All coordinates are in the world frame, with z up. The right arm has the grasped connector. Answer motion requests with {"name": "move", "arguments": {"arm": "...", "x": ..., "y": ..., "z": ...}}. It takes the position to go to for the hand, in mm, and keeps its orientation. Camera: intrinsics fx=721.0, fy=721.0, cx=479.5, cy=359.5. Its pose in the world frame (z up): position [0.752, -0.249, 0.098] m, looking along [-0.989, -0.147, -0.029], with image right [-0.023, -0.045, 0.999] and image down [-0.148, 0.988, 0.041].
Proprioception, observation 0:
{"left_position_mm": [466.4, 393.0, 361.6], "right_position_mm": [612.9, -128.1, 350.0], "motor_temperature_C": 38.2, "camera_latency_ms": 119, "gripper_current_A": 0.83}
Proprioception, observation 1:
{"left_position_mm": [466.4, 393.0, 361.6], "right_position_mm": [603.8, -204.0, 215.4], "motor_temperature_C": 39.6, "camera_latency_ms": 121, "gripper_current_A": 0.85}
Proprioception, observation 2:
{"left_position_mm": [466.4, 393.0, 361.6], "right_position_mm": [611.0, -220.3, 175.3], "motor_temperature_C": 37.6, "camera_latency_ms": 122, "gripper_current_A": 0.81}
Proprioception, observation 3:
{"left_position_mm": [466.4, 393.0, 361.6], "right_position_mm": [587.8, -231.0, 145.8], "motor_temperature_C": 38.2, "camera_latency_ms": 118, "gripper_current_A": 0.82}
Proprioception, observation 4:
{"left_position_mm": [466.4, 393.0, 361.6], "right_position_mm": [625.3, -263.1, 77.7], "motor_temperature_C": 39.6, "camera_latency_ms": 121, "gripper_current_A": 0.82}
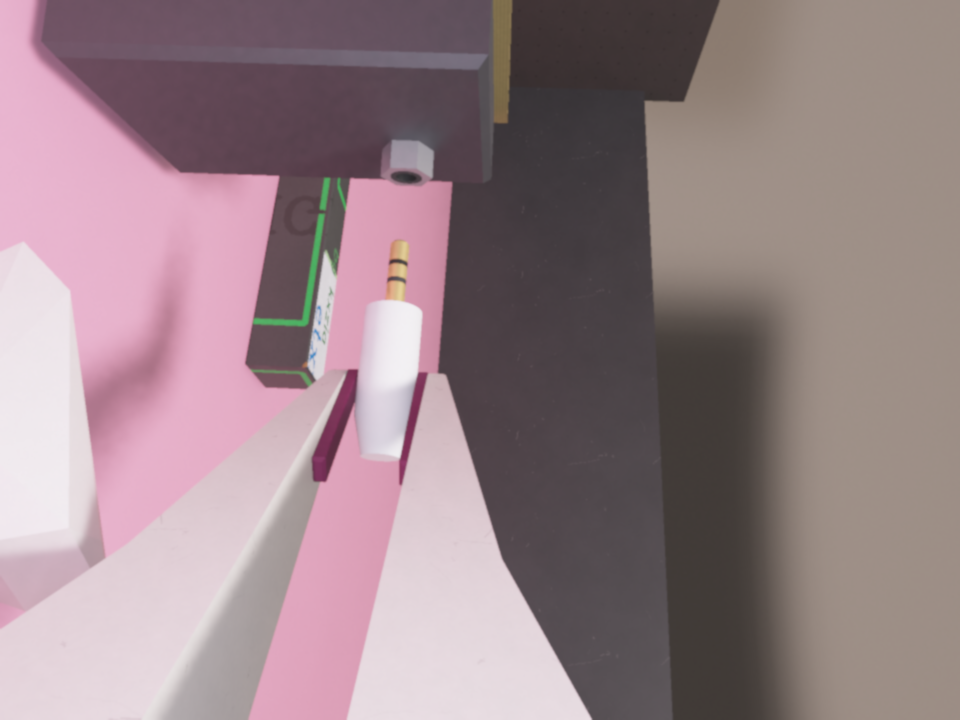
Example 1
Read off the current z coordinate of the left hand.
361.6 mm

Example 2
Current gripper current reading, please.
0.82 A

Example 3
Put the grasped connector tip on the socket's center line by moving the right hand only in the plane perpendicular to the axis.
{"name": "move", "arguments": {"arm": "right", "x": 623.4, "y": -263.1, "z": 77.8}}

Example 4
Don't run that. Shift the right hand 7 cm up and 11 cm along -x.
{"name": "move", "arguments": {"arm": "right", "x": 515.3, "y": -263.1, "z": 147.7}}
